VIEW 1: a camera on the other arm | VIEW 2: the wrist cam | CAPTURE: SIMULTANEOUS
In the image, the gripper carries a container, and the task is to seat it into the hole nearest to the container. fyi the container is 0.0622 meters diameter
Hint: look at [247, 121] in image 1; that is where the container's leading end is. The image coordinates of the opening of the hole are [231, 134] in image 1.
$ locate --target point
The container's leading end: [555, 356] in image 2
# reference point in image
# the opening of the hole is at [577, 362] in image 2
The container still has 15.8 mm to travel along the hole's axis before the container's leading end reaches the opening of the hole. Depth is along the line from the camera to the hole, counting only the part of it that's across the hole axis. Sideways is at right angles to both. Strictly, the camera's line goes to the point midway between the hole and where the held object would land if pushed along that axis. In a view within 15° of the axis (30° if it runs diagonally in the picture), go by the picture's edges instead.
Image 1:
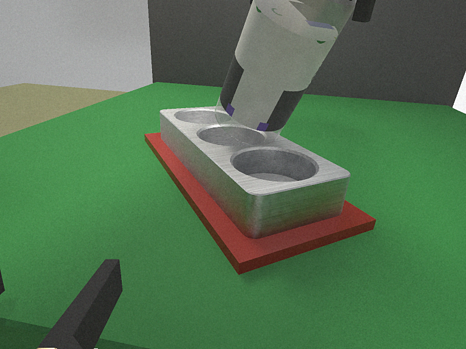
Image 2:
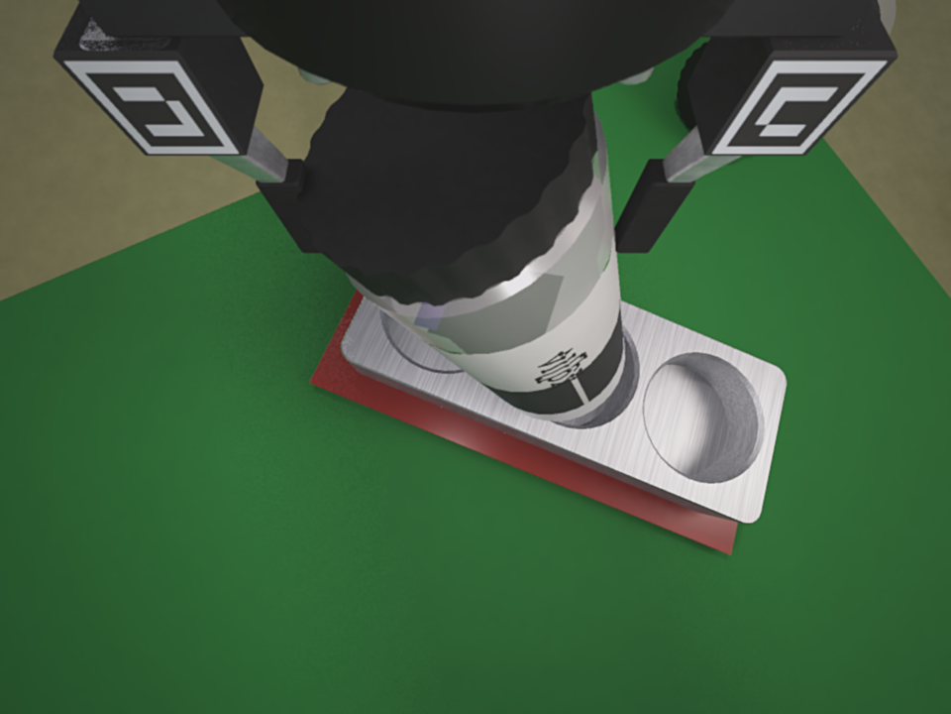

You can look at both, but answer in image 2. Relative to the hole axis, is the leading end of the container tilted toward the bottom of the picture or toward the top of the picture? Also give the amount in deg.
down, 20°
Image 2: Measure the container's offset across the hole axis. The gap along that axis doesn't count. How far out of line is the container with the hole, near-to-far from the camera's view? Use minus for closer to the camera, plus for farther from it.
-14.7 mm
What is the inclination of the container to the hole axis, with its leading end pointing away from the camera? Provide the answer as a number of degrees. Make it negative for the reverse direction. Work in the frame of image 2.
21
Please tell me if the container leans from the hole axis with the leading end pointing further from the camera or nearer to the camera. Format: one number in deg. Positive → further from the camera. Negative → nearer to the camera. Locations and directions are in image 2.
21
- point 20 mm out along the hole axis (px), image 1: [232, 113]
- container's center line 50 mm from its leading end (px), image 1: [269, 74]
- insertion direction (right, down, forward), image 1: [-0.05, 0.90, 0.43]
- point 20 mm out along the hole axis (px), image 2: [592, 354]
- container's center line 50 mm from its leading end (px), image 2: [530, 313]
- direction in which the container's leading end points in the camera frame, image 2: [0.35, 0.31, 0.88]
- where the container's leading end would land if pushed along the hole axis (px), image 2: [545, 363]
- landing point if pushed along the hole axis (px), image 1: [245, 138]
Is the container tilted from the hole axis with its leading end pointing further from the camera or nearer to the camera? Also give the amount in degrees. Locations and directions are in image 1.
further, 23°
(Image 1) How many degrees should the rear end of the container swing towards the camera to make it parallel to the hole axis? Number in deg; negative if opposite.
-23
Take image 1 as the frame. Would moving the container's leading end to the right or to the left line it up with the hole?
left
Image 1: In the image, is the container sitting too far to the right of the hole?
Yes
